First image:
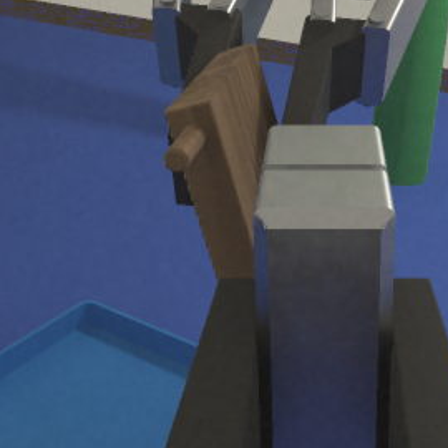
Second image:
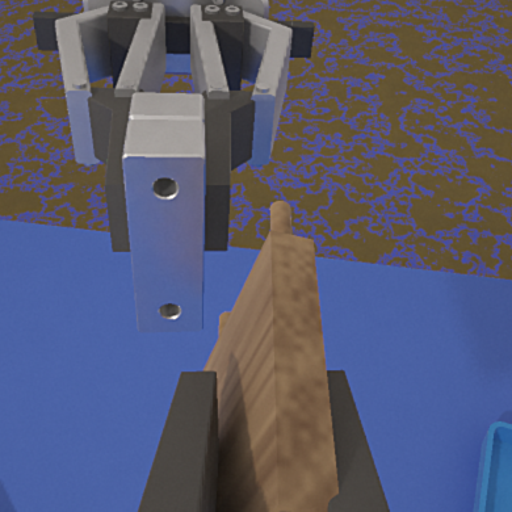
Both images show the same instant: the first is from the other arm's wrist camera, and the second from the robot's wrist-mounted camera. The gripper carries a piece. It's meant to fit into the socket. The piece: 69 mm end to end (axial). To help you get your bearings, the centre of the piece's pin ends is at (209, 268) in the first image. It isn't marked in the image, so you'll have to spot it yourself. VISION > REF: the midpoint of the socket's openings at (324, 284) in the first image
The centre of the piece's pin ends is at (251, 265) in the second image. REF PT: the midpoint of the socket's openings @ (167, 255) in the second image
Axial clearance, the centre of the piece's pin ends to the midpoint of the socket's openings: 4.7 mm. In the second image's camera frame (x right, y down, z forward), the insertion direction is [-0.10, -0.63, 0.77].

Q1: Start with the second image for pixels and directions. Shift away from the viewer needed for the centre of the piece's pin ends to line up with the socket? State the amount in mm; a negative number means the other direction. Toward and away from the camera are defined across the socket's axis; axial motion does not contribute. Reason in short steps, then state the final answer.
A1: The second image: leading end at (251, 265), socket at (167, 255)
The first image: leading end at (209, 268), socket at (324, 284)
Let g be the gap along the axis, d the offset away from the second image's camera, and s the offset to the right in the second image
s ≈ 21.1 mm
In the second image it looks 2.0 mm out along the axis: 0.69 g + 0.72 d - 0.07 s = 2.0
In the first image it looks 2.9 mm out along the axis: 0.55 g - 0.83 d + 0.03 s = 2.9
Solving: g = 4.7 mm, d = 0.4 mm
Answer: -0.4

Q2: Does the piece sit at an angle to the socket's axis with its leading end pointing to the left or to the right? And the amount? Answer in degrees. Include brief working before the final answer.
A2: Leading end at (251, 265)
50 mm back along its center line: (251, 460)
If it were straight, that would be at (271, 451)
The difference has a component of 20.2 px to the left
At about 5.25 px/mm, that's 20.2 / 5.25 = 3.8 mm
Its rear end leans asin(3.8 / 50) = 4° that way, so its leading end points to the right
Answer: right, 4°

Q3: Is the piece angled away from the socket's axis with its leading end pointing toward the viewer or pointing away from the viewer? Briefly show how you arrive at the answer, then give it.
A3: Leading end at (251, 265)
50 mm back along its center line: (251, 460)
If it were straight, that would be at (271, 451)
The difference has a component of 8.4 px away from the viewer
At about 2.73 px/mm, that's 8.4 / 2.73 = 3.1 mm
Its rear end leans asin(3.1 / 50) = 4° that way, so its leading end points toward the viewer
Answer: toward

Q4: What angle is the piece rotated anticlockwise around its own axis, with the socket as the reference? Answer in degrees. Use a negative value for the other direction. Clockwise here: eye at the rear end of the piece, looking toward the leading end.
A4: -14

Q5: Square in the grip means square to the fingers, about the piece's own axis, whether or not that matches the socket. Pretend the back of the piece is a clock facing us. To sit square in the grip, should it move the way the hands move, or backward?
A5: It should move backward, 19°.

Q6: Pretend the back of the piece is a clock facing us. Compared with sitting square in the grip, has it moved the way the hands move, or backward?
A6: It has moved the way the hands move, 19°.
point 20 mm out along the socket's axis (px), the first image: (324, 227)
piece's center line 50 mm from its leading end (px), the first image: (253, 168)
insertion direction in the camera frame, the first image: [0.00, 0.32, -0.95]
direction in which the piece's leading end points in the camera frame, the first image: [-0.07, 0.26, -0.96]
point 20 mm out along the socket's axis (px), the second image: (165, 315)
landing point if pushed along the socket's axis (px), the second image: (250, 253)
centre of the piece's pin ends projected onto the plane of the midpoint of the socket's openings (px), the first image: (205, 282)
